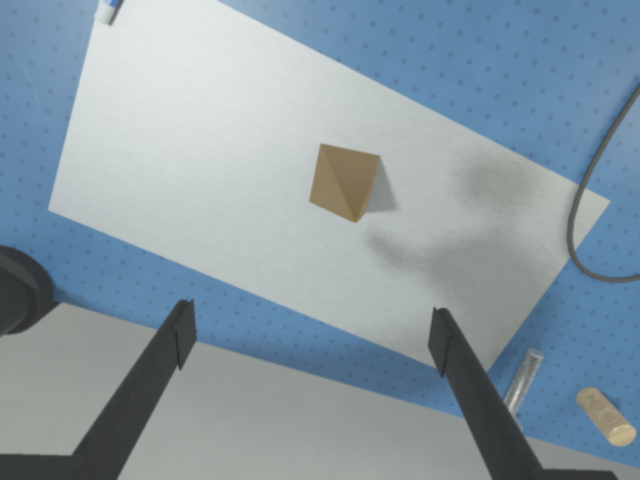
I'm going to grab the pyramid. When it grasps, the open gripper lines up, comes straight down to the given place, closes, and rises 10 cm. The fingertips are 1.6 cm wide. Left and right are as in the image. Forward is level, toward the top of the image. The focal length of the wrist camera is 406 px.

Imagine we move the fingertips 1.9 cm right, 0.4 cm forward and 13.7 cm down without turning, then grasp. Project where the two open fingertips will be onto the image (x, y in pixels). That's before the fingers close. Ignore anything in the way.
[284, 205] and [406, 210]

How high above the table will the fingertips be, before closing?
11.0 cm

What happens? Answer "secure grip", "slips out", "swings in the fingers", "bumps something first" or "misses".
secure grip

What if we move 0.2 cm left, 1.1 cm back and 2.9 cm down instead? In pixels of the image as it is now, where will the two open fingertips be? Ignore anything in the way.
[214, 307] and [406, 313]

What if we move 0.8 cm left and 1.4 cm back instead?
[177, 353] and [405, 360]

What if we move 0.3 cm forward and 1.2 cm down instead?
[204, 296] and [422, 303]

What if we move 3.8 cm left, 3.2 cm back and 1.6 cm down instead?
[120, 369] and [318, 375]

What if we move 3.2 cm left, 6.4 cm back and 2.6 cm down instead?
[155, 414] and [331, 419]

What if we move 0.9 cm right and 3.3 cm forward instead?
[214, 227] and [468, 236]

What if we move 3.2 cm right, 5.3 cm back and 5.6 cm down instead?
[300, 353] and [455, 358]
